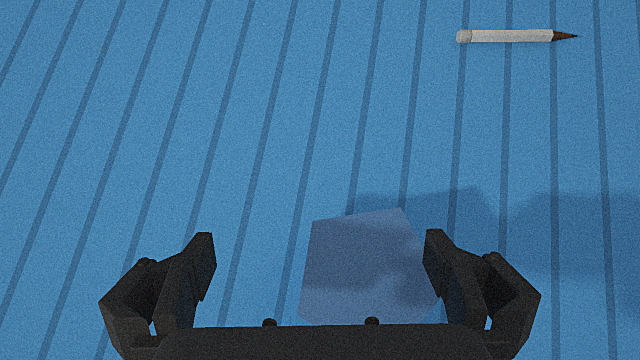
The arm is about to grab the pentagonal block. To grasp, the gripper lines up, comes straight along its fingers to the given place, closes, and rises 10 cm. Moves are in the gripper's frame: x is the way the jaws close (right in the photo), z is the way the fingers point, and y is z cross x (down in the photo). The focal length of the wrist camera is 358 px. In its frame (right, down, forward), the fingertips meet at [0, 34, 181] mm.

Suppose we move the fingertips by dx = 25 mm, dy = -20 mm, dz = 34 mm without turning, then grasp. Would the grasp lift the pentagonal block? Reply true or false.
false

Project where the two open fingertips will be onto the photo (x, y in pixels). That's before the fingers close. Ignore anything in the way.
[269, 183] and [455, 181]

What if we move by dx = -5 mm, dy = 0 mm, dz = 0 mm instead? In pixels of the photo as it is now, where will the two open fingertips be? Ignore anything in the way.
[205, 250] and [415, 246]

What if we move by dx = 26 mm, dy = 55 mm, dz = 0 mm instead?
[273, 328] and [459, 325]

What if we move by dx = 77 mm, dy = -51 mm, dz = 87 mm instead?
[353, 107] and [511, 105]

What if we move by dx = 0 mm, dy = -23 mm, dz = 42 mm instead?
[228, 173] and [408, 171]
